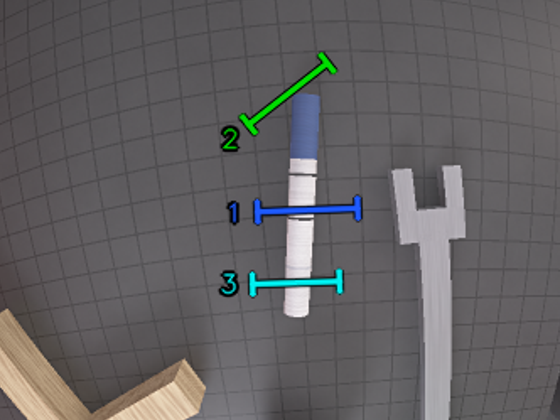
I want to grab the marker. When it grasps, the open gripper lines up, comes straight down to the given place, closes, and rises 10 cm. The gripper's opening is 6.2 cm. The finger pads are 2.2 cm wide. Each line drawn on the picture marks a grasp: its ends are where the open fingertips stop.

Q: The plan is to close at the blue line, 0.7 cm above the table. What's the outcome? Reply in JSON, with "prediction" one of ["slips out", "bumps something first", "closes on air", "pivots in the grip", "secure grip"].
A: {"prediction": "secure grip"}
